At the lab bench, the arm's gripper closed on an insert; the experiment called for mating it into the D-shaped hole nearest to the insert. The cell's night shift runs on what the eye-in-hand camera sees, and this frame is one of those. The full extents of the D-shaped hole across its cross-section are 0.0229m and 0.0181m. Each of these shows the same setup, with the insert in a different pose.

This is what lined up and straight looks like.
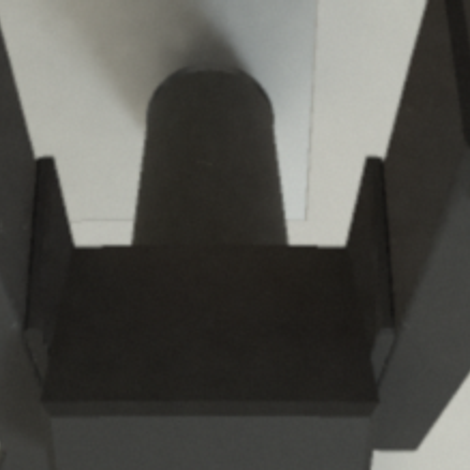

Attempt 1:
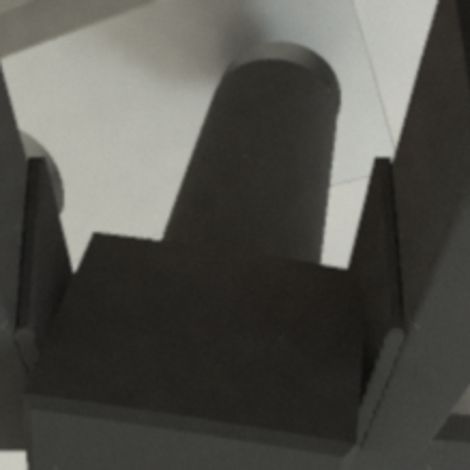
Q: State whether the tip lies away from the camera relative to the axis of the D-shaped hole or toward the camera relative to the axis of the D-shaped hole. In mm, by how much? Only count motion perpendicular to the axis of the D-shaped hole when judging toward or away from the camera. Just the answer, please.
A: 1.4 mm toward

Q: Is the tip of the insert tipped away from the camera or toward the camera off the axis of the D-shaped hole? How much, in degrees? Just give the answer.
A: 3 degrees toward

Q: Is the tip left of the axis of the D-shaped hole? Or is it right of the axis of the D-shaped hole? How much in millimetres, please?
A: 1.3 mm left
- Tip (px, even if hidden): (273, 114)

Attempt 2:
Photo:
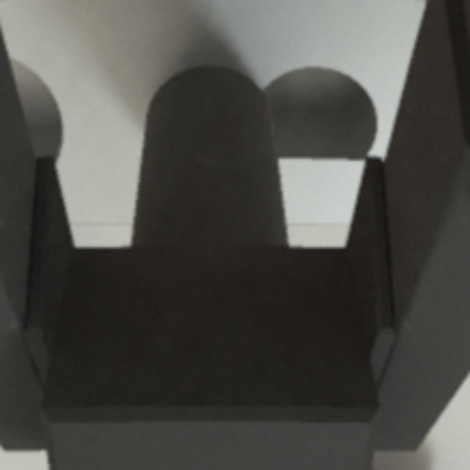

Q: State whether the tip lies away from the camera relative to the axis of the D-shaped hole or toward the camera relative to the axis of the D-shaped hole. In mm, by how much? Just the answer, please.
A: 3.0 mm toward

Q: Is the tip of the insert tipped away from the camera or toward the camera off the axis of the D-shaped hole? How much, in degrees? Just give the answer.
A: 1 degree toward

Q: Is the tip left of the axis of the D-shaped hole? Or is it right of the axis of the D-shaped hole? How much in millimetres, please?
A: 18.1 mm left
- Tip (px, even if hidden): (209, 121)

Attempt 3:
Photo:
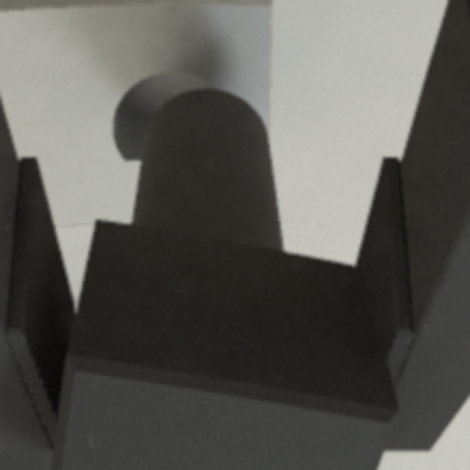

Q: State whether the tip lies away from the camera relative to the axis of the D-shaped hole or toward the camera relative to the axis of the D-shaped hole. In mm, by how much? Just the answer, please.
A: 1.6 mm toward

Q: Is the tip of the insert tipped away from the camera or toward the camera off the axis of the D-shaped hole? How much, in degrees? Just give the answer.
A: 0 degrees

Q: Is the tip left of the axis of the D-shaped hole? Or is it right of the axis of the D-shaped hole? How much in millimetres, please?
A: 6.3 mm right
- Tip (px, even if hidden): (206, 145)

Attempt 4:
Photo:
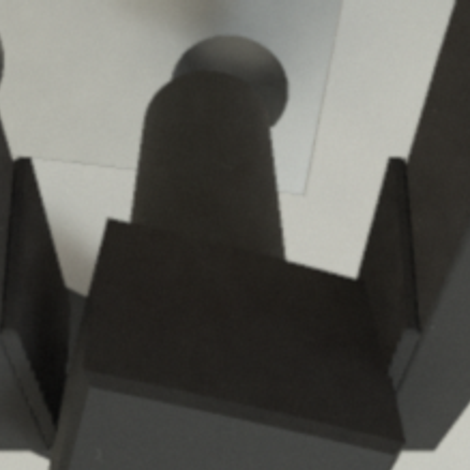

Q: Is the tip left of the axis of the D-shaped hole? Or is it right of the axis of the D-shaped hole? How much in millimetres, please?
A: 2.4 mm left
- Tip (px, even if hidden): (206, 126)

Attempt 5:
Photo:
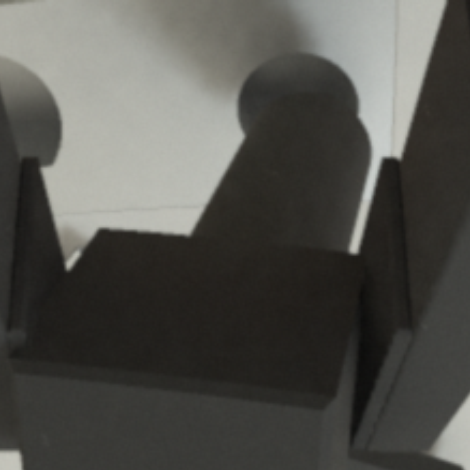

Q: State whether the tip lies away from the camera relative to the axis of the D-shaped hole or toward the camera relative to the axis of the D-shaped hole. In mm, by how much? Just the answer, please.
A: 2.6 mm away

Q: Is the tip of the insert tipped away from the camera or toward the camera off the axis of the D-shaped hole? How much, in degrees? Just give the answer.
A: 6 degrees away

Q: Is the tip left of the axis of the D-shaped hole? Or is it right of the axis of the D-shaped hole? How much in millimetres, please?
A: 0.7 mm right
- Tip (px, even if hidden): (310, 148)

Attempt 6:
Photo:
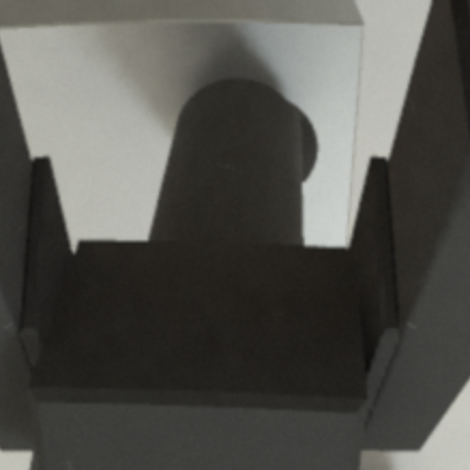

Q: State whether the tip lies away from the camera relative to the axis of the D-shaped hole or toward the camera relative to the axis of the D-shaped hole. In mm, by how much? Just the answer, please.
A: 4.6 mm toward

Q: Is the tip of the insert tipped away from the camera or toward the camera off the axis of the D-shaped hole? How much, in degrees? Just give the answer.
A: 2 degrees away

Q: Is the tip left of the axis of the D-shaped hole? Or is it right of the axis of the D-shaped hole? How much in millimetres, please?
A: 2.8 mm left
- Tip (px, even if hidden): (238, 134)

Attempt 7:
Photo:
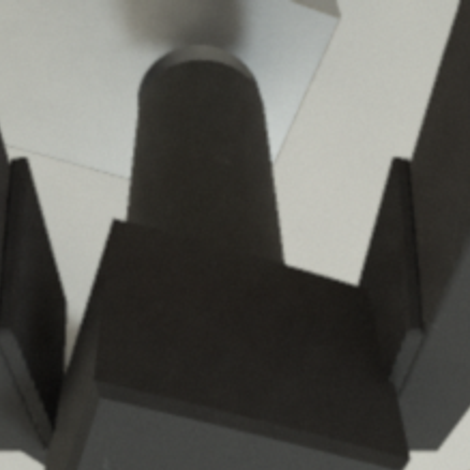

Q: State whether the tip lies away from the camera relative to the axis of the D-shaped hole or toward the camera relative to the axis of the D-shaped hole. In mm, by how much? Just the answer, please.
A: 2.4 mm toward

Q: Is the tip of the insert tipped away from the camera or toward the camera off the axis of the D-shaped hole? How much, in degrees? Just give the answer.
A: 1 degree toward

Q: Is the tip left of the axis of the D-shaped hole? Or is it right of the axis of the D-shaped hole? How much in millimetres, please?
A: 0.5 mm right
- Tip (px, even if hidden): (201, 115)
